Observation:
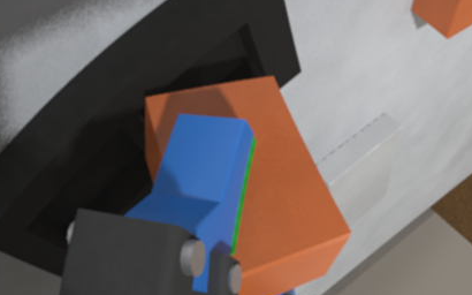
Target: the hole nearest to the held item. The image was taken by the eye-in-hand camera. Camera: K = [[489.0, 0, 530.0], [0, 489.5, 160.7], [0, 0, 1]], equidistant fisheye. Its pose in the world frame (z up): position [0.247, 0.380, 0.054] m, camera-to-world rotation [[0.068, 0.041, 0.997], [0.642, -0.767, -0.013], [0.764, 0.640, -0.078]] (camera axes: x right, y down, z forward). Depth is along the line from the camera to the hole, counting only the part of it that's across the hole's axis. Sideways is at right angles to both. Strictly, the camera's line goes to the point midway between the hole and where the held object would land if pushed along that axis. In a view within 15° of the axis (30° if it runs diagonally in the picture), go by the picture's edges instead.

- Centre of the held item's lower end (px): x=205, y=114
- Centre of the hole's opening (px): x=206, y=93
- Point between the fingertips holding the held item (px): x=247, y=167
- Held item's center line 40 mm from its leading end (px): x=271, y=271
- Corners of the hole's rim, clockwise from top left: x=136, y=113, x=247, y=22, x=266, y=77, x=174, y=158
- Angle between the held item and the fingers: 35 degrees
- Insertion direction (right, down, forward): [-0.76, -0.64, 0.08]
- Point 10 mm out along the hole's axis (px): x=228, y=118
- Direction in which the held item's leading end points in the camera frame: [-0.56, -0.80, 0.21]
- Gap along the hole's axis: 7.0 mm
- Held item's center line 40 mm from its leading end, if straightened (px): x=316, y=237
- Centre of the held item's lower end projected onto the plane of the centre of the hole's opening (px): x=191, y=96

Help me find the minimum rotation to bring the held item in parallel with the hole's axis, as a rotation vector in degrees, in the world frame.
[-15, 8, 0]

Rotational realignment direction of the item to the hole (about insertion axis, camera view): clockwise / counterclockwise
counterclockwise

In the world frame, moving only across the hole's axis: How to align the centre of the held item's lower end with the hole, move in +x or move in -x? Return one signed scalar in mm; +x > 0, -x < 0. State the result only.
4.5

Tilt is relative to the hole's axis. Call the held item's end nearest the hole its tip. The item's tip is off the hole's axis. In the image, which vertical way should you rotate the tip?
Down

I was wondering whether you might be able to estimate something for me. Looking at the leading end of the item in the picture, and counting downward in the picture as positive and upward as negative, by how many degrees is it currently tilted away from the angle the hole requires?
-17°

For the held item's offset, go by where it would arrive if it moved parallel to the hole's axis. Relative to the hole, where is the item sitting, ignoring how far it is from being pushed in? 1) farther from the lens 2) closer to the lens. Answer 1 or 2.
2

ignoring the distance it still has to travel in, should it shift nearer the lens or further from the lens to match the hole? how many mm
further from the lens, 3.4 mm

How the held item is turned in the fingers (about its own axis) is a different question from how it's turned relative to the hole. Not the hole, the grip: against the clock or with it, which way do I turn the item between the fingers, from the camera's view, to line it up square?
against

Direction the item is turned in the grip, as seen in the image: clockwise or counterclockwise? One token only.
clockwise

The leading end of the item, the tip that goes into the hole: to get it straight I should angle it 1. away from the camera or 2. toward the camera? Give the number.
2

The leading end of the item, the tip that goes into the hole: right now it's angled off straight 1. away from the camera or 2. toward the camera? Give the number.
1

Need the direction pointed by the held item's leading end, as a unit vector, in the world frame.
[0.14, 0.25, -0.96]
